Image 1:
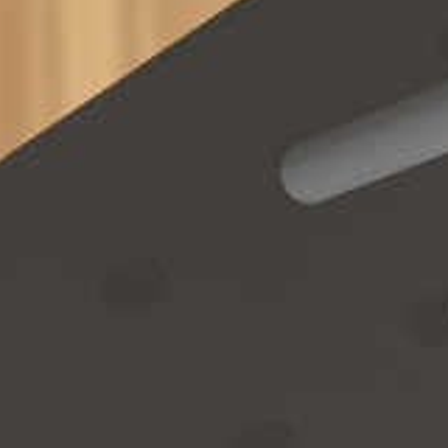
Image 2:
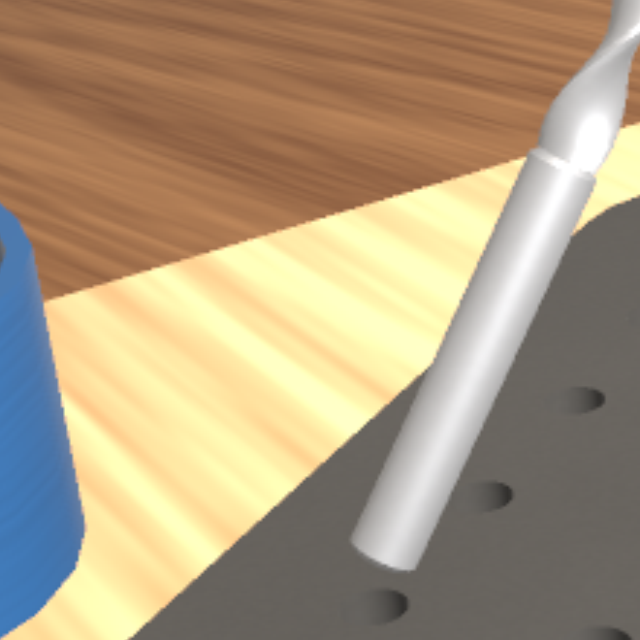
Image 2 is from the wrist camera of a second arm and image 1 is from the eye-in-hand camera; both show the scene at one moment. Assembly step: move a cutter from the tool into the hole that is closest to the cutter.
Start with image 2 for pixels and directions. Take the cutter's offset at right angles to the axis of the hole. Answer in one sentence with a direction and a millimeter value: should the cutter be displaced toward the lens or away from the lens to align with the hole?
It should be displaced 2.8 mm away from the lens.
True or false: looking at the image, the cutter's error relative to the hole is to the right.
True
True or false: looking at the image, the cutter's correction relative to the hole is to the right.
False
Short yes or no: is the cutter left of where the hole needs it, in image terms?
No
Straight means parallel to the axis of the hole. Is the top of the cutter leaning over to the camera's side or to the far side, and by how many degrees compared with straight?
To the far side, 10.7 degrees.
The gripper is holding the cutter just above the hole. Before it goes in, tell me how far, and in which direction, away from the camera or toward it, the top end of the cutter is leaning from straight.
10.7 degrees, away from the camera
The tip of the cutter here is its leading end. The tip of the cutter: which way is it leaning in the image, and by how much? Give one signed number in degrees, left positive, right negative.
31.1°
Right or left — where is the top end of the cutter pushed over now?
It is pushed over to the right.
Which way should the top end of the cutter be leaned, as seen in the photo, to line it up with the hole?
Left
